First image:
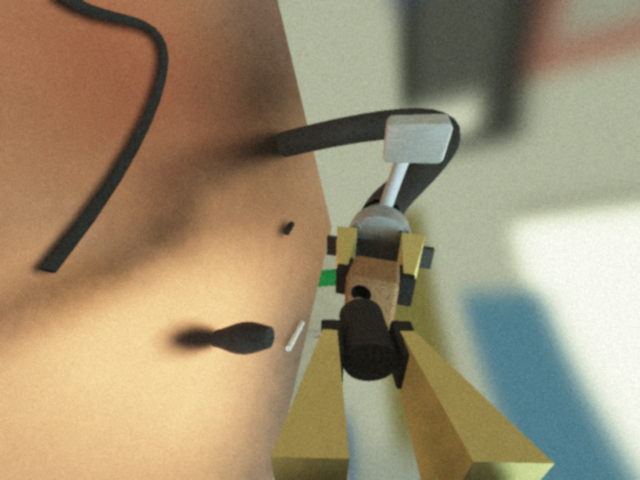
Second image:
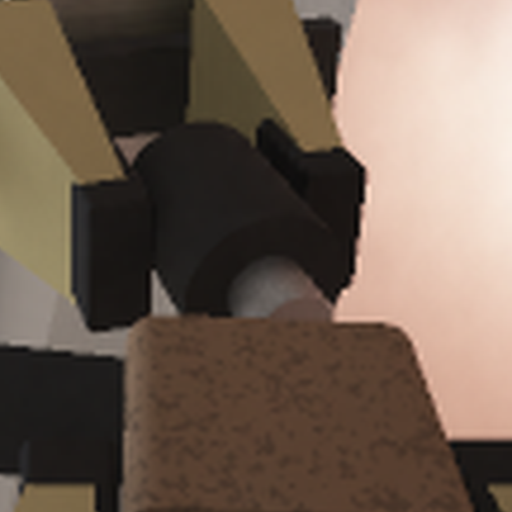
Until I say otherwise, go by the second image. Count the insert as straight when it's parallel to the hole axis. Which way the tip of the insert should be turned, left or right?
It should be turned to the left.
